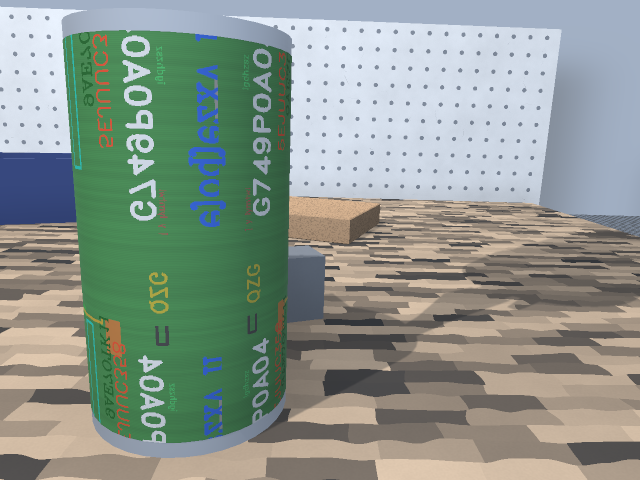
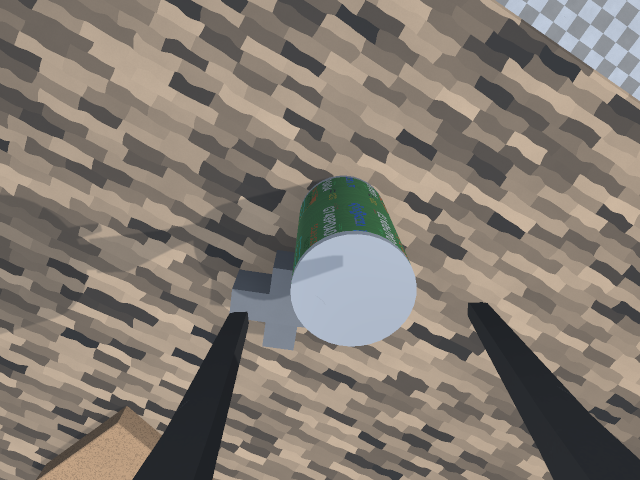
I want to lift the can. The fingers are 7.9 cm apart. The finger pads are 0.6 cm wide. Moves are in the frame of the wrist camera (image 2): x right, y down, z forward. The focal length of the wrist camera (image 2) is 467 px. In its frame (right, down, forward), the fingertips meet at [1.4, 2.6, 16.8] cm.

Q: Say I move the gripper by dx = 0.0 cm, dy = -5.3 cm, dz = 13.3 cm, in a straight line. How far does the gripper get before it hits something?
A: All the way

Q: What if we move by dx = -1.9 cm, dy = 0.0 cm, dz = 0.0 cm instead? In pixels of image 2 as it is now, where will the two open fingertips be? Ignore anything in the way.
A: [194, 317] and [413, 308]

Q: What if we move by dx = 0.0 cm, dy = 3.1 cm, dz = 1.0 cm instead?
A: [252, 394] and [459, 386]

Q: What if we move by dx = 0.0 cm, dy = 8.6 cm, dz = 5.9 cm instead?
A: [266, 474] and [429, 468]

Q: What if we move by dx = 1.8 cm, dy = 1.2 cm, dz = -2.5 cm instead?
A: [293, 369] and [551, 359]

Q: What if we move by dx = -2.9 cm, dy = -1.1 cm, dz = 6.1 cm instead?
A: [208, 274] and [369, 268]

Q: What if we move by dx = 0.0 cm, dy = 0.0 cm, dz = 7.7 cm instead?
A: [270, 293] and [421, 286]

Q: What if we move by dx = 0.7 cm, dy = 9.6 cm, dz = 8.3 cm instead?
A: [284, 470] and [431, 464]
